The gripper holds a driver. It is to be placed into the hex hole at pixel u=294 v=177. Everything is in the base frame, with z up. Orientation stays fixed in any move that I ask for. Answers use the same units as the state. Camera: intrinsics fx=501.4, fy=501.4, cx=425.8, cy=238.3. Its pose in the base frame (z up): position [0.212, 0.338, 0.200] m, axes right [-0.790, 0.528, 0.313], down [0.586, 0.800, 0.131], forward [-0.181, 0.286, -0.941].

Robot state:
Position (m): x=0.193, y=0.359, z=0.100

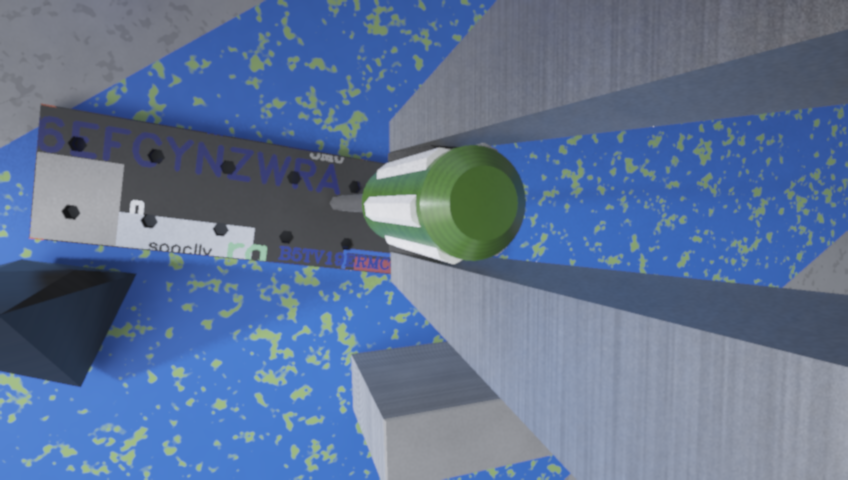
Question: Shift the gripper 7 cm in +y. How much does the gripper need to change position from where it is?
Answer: x=0.000, y=0.070, z=0.000
